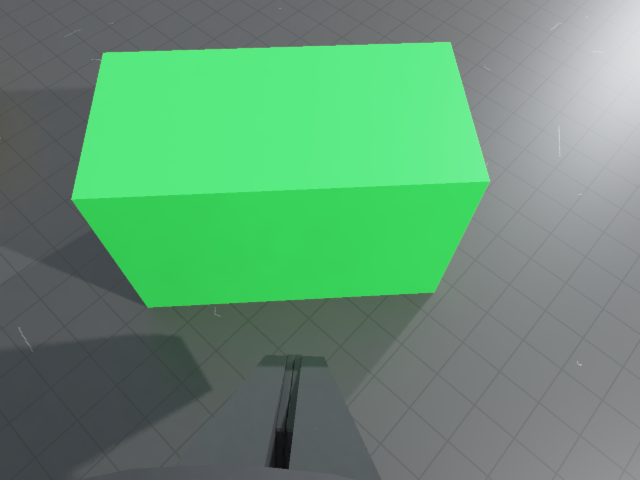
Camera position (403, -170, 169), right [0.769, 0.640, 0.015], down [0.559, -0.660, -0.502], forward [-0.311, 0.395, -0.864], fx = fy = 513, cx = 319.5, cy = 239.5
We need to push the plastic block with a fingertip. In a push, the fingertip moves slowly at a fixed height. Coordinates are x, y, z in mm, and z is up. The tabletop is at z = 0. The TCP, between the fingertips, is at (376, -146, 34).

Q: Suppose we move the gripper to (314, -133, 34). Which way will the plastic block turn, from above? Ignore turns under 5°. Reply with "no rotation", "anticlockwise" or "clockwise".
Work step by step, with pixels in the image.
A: The push goes from (294, 381) to (172, 220).
In the image, it goes mostly up.
The center of mass is at (286, 185).
The push's line passes left of the center of mass.
Pushing up, left of the center of mass, turns it clockwise.
Answer: clockwise

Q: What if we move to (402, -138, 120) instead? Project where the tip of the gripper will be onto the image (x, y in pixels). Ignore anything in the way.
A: (497, 267)

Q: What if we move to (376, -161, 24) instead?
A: (257, 436)

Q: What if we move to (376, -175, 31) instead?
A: (216, 475)

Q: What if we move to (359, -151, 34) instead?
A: (233, 356)
